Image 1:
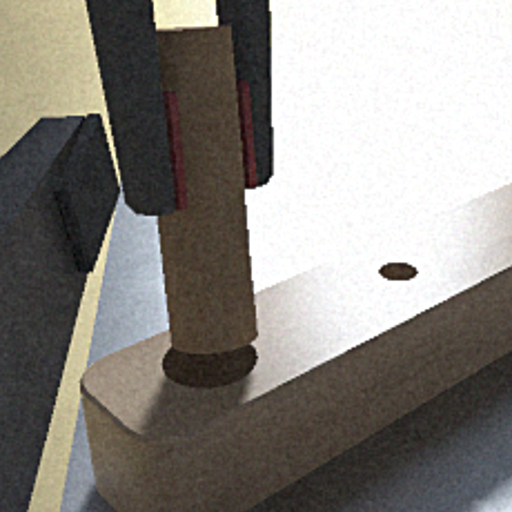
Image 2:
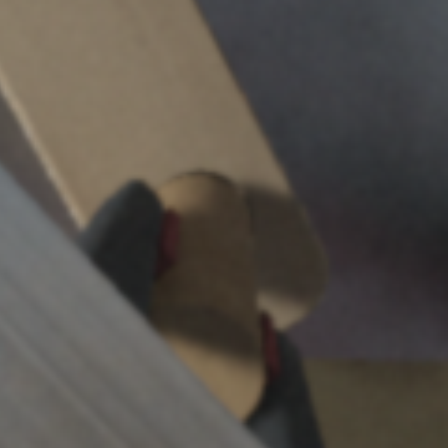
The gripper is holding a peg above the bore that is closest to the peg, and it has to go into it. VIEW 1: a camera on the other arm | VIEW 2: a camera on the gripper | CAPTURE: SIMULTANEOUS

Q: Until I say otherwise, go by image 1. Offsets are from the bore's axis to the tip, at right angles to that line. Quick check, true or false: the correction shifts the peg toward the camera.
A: True

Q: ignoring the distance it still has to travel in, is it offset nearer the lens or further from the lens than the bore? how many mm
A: further from the lens, 1.1 mm

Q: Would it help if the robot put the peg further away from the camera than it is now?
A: No

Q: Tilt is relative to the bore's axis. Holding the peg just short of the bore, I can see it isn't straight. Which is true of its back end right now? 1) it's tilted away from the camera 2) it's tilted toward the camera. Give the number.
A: 1

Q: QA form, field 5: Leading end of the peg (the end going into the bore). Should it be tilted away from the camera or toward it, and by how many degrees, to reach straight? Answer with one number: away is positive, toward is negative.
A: 15°

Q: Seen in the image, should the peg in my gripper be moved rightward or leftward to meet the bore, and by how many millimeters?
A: Leftward, 1.1 mm

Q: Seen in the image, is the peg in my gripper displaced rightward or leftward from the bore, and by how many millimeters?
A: Rightward, 1.1 mm

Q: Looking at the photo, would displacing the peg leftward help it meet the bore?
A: Yes
